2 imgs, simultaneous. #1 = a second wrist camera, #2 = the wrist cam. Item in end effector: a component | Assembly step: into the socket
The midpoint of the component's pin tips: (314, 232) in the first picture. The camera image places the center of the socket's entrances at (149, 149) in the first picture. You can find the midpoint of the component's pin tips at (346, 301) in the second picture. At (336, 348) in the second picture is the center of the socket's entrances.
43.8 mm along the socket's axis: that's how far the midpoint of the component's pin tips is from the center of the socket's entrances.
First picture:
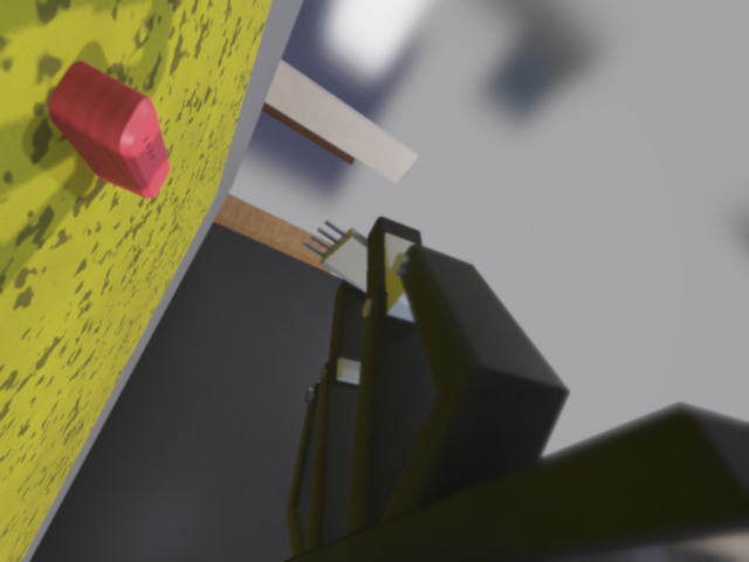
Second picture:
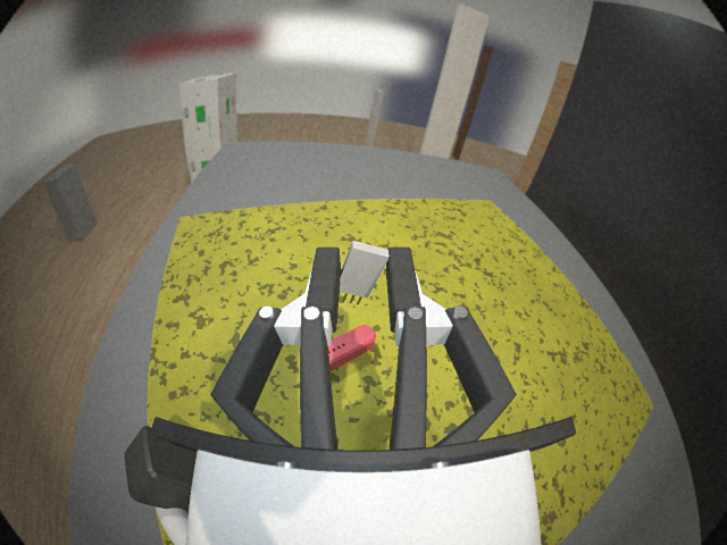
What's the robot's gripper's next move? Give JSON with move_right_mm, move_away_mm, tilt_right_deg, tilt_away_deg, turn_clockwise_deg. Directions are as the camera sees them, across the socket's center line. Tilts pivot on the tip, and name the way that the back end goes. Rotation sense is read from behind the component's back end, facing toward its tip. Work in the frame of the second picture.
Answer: {"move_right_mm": -1.4, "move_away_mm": -1.3, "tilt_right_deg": -10, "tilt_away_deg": -1, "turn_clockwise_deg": -36}
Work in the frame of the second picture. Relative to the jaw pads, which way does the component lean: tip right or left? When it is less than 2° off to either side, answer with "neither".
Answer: left
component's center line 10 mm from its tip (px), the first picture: (340, 249)
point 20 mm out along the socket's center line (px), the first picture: (234, 190)
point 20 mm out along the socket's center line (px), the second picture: (339, 330)
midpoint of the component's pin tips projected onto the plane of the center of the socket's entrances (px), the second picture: (338, 347)
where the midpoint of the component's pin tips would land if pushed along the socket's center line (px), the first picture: (151, 152)
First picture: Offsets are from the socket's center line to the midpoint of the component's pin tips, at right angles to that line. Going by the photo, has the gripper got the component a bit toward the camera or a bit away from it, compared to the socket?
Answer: A bit away from the camera, 1.8 mm.
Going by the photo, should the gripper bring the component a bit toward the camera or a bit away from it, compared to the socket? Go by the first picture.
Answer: A bit toward the camera, 1.8 mm.
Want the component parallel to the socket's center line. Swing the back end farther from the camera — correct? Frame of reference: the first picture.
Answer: no
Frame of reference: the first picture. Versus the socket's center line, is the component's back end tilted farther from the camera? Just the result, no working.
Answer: yes
